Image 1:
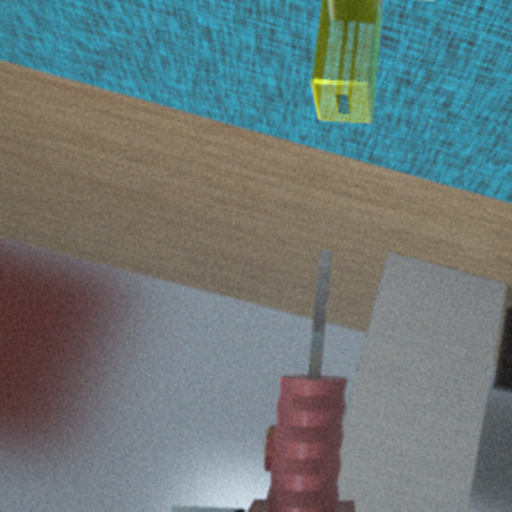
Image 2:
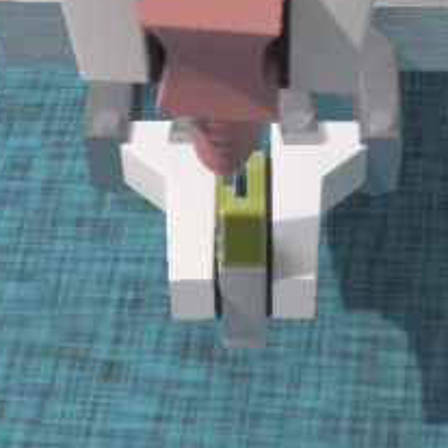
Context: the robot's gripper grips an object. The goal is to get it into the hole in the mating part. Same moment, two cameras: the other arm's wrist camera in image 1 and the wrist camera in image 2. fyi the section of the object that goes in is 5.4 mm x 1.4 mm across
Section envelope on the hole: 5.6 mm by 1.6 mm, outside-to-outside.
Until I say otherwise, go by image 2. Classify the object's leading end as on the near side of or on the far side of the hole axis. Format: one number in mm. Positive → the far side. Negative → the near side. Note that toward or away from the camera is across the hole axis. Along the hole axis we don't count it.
-8.7
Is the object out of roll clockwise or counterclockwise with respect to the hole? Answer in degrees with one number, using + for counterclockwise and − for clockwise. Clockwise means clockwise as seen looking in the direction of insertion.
-4.2
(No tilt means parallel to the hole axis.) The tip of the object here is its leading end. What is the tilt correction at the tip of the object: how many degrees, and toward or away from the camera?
10.2° toward the camera
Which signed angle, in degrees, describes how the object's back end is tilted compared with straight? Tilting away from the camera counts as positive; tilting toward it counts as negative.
-10.2°
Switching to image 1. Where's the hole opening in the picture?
[343, 104]
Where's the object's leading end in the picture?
[325, 252]
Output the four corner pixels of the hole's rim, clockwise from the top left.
[335, 94], [347, 94], [350, 114], [338, 113]
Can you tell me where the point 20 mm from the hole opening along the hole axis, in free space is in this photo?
[326, 251]
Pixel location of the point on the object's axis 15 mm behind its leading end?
[314, 374]
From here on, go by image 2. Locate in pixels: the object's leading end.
[230, 167]
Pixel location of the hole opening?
[241, 182]
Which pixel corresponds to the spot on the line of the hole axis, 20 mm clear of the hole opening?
[238, 103]
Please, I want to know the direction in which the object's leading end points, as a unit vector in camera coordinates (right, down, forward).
[-0.07, 0.36, 0.93]
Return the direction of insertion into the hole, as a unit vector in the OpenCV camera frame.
[-0.07, 0.52, 0.85]
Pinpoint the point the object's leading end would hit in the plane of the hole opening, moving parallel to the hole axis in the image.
[233, 233]
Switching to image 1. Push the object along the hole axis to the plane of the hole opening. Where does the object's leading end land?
[339, 132]
